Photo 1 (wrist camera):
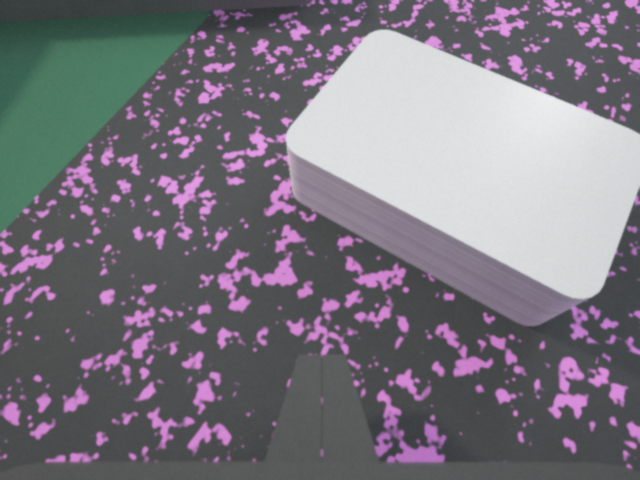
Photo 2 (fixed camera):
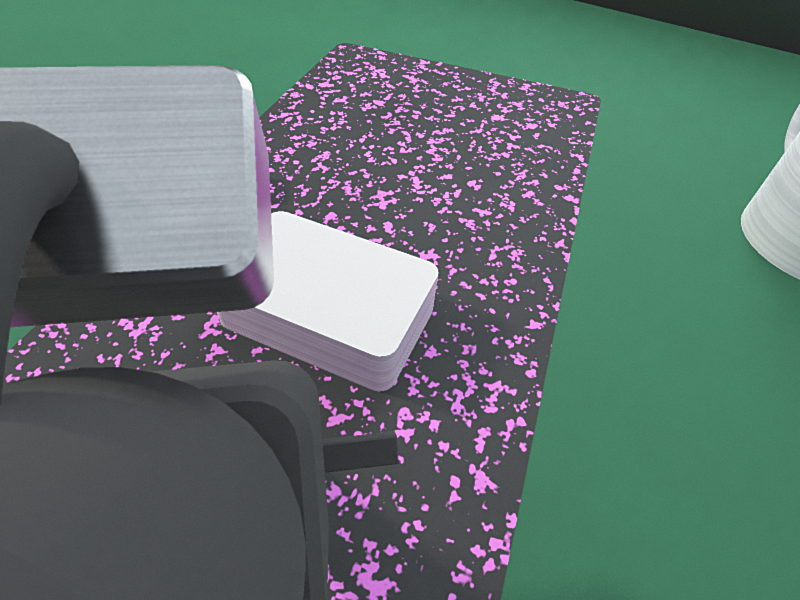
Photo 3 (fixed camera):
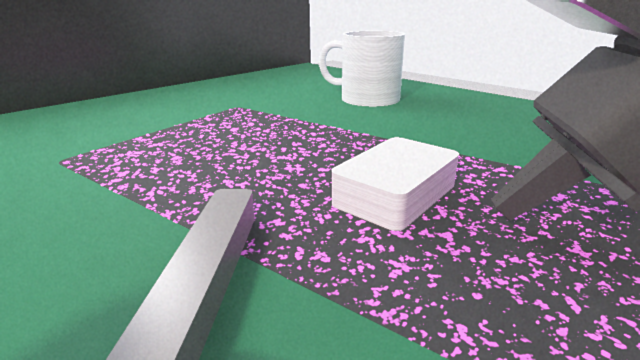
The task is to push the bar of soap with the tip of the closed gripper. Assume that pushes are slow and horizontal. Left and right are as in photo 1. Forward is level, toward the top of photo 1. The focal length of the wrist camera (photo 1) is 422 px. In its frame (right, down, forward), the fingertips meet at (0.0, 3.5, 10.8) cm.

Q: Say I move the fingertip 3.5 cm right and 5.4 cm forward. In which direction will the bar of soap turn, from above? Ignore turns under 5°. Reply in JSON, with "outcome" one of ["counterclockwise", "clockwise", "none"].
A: {"outcome": "none"}
